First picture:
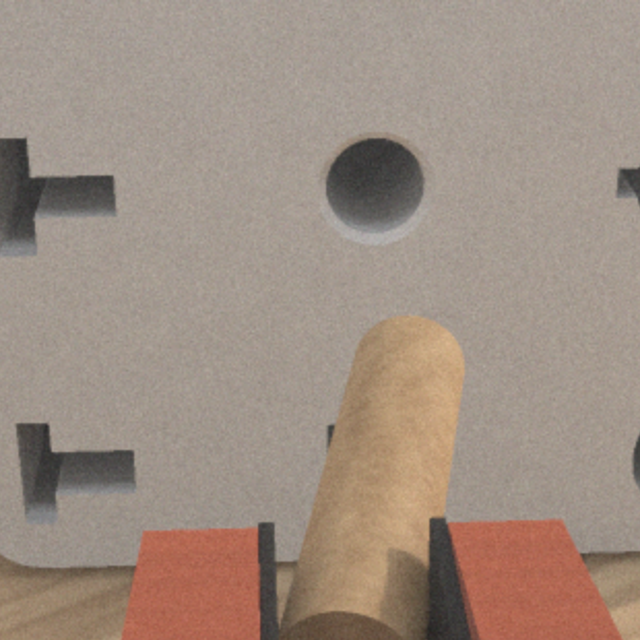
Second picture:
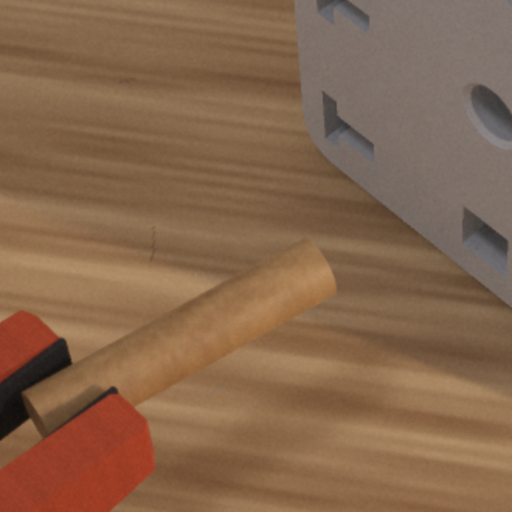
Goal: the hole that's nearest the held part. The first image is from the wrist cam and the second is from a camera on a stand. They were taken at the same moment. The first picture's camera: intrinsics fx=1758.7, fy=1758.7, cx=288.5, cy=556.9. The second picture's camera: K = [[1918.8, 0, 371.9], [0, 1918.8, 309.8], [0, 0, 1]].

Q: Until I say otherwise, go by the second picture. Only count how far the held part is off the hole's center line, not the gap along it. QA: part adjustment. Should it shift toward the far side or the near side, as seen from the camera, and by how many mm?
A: Near side, 3 mm

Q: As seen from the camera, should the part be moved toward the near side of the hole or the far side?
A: near

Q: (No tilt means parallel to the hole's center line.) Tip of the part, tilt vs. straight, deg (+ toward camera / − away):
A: 5.2°

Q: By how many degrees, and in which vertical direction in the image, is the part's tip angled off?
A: 8.4° down

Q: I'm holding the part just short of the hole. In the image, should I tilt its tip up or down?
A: Up

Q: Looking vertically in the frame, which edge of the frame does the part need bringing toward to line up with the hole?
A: The top edge
